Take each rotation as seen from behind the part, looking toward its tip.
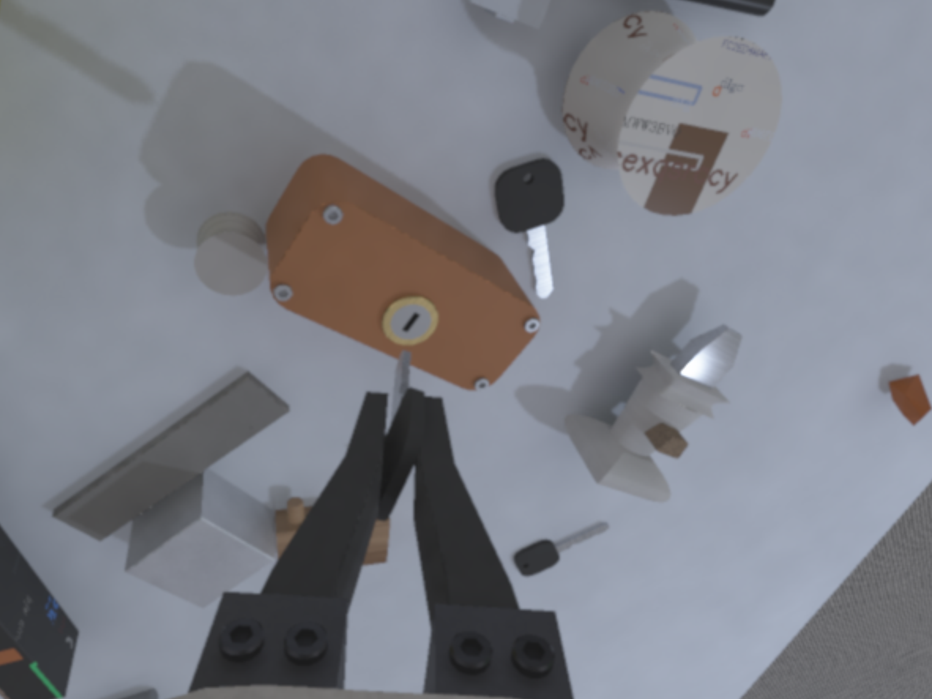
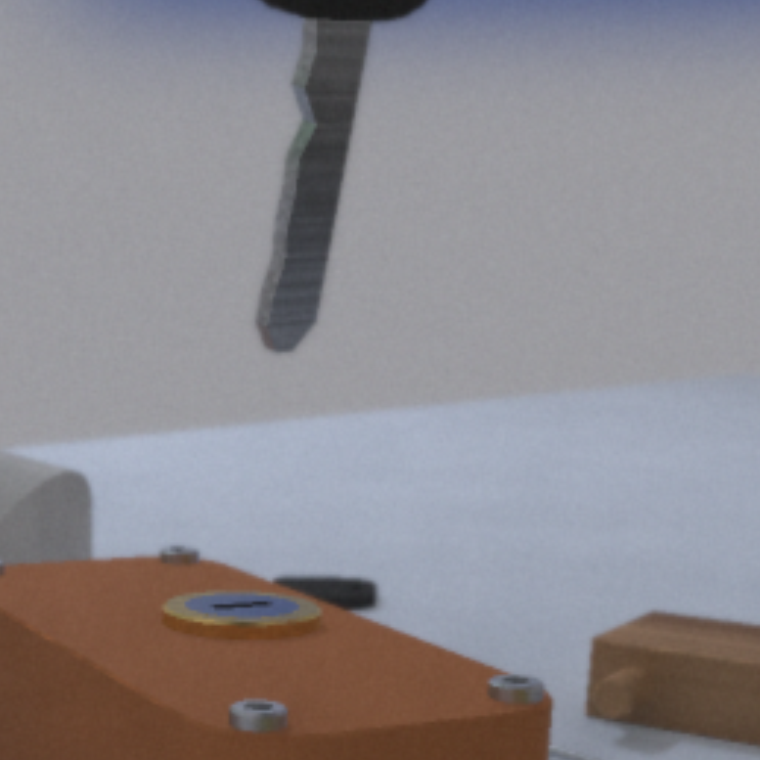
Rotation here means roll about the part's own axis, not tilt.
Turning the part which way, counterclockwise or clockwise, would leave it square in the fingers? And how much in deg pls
counterclockwise, 17°
